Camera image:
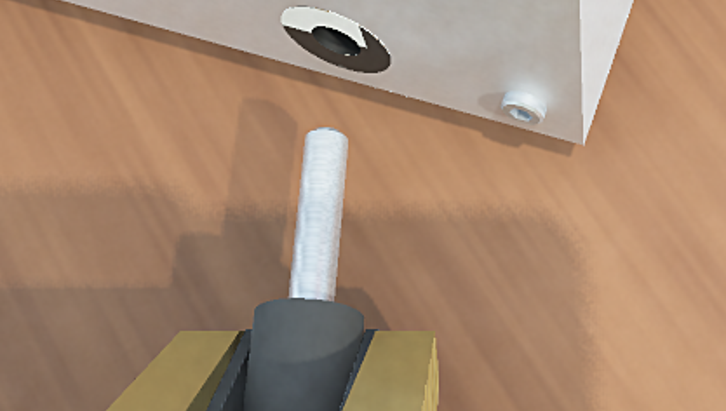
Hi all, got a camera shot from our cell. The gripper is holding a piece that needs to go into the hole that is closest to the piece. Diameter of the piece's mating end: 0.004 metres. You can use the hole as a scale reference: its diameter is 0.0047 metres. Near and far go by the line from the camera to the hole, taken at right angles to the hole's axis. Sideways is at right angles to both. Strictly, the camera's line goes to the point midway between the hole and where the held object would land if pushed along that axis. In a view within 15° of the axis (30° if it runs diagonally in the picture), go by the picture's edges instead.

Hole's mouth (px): (336, 40)
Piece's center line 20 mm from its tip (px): (307, 337)
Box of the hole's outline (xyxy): [311, 25, 361, 55]
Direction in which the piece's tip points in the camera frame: [0.00, -0.93, 0.37]
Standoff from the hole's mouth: 6.6 mm
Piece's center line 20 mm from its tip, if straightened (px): (243, 328)
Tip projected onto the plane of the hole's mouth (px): (352, 75)
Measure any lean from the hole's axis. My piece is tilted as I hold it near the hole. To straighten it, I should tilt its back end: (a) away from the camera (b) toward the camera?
a
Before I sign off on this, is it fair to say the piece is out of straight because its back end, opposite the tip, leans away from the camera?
No
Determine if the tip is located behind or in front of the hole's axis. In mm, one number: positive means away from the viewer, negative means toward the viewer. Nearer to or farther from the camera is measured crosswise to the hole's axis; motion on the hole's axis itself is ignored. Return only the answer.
5.7
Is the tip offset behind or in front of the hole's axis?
Behind
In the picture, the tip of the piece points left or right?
left
